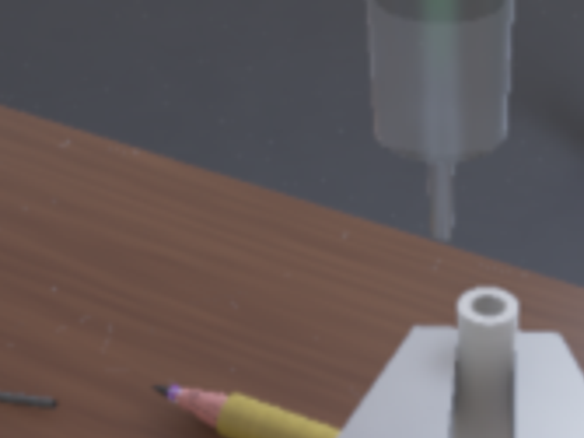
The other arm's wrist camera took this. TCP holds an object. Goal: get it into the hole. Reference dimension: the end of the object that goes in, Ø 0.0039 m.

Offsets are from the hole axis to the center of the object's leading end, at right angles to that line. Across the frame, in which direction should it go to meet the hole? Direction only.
right

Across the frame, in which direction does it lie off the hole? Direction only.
left

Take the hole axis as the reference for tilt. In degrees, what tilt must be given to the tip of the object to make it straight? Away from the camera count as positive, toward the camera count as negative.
-3°

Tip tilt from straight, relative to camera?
3° away from the camera.

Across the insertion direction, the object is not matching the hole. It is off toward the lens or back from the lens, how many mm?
Back from the lens, 2.0 mm.

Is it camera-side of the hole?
No.

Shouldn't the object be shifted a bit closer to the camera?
Yes
